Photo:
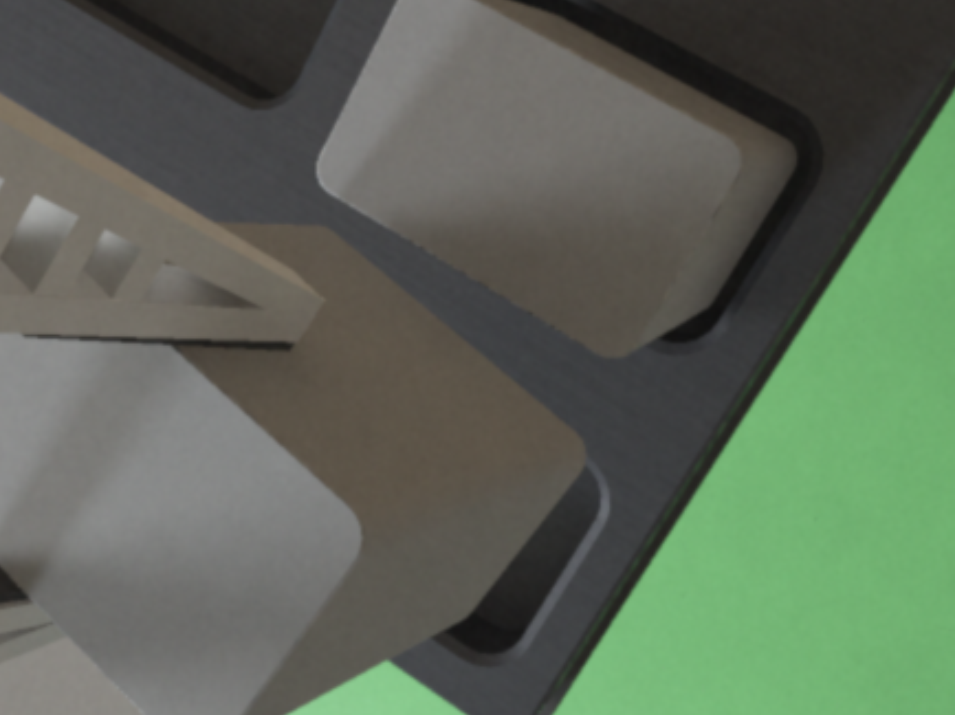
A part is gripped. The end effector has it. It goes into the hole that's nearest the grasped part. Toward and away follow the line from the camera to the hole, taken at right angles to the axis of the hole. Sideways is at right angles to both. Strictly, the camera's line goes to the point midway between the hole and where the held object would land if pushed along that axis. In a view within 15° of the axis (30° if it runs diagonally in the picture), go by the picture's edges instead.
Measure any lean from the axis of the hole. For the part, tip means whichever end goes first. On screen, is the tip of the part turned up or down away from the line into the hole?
down
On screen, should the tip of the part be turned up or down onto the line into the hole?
up
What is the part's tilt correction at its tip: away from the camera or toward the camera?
The tip needs 3° away from the camera.
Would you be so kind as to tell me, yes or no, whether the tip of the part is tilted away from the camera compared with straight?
No
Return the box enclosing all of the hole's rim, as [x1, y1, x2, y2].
[231, 305, 615, 674]
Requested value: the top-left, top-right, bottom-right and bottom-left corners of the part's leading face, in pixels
[314, 214], [598, 450], [455, 632], [196, 395]
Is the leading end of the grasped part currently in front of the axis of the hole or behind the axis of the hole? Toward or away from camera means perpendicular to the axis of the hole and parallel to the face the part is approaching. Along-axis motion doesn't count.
in front
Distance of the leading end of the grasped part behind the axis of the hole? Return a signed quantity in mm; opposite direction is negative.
-20.3
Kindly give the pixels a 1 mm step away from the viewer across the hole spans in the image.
6.1
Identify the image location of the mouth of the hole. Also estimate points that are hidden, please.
[413, 489]
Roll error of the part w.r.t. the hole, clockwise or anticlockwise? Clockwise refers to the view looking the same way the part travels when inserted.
clockwise
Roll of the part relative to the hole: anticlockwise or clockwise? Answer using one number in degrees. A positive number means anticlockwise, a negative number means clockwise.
-6
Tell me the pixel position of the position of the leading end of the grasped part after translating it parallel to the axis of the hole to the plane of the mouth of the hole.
[494, 370]
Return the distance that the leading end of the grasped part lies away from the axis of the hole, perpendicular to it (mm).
22.5
